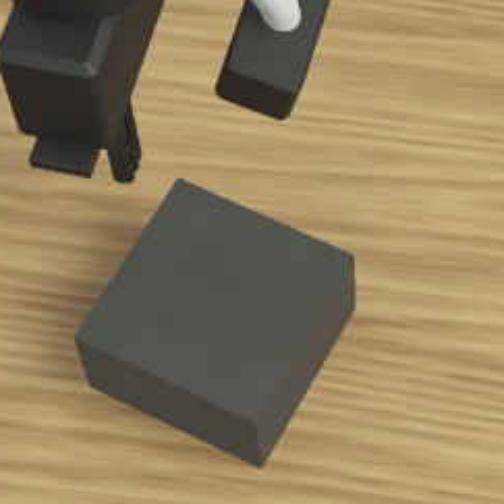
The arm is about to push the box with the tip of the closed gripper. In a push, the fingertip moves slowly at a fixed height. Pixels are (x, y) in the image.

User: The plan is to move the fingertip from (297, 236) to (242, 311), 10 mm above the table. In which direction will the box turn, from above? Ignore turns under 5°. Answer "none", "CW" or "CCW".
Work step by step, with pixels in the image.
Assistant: In the image, it goes mostly down.
The center of mass is at (219, 322). Projected to the push's height, it's at (222, 337).
The push's line passes through the center of mass.
Pushing down, through the center of mass, slides it with almost no turn.
Answer: none
